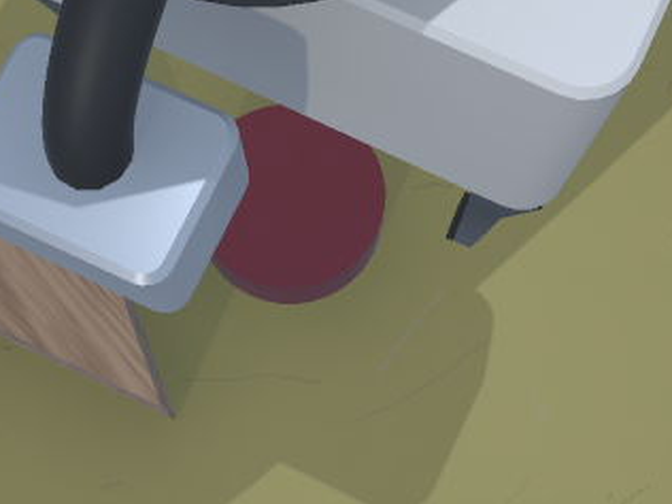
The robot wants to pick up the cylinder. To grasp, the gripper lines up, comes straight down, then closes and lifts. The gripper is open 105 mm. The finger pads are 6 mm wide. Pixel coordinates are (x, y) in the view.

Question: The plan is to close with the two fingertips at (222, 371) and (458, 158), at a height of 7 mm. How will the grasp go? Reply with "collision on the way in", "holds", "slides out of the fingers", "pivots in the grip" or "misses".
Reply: slides out of the fingers
